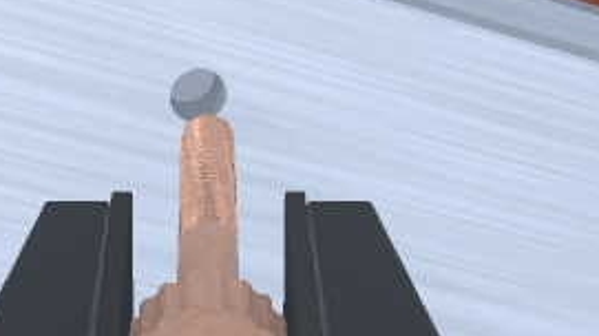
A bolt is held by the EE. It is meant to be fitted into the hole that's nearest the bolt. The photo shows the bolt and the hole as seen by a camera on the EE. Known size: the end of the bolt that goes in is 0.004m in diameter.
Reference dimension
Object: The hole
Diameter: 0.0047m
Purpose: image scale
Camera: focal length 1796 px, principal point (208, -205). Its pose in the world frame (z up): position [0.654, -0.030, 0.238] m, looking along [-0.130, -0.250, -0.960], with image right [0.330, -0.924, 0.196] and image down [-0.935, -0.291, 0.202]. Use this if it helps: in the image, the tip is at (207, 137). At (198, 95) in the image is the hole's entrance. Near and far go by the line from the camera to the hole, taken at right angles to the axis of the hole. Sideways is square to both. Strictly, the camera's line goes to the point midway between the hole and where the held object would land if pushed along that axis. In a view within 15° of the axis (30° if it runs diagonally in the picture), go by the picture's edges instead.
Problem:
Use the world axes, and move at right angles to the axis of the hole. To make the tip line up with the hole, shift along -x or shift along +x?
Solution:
-x
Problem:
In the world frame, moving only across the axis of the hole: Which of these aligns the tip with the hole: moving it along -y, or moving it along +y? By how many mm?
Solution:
-y, 2.1 mm
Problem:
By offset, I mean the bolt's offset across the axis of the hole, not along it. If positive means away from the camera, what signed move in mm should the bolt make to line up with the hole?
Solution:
+2.2 mm
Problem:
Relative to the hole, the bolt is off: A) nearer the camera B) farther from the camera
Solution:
A
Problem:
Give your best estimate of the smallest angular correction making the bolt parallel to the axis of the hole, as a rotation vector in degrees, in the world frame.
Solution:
[10, 5, 0]
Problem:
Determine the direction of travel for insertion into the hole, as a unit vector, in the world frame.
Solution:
[0.00, 0.00, -1.00]
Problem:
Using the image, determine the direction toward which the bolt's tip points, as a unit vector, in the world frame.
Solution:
[0.09, -0.18, -0.98]
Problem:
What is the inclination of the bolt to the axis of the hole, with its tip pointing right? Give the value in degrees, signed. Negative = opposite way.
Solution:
+11
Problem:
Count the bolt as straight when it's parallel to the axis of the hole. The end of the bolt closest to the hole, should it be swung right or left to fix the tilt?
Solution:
It should be swung left.
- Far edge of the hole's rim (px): (210, 119)
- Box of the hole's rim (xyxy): [170, 68, 226, 122]
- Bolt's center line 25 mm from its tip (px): (207, 309)
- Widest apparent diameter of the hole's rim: 58 px
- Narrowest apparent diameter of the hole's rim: 53 px
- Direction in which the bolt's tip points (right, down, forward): [0.00, -0.23, 0.97]
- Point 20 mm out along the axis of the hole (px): (252, 198)
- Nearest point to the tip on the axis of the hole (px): (230, 156)
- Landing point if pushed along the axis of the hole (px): (177, 78)
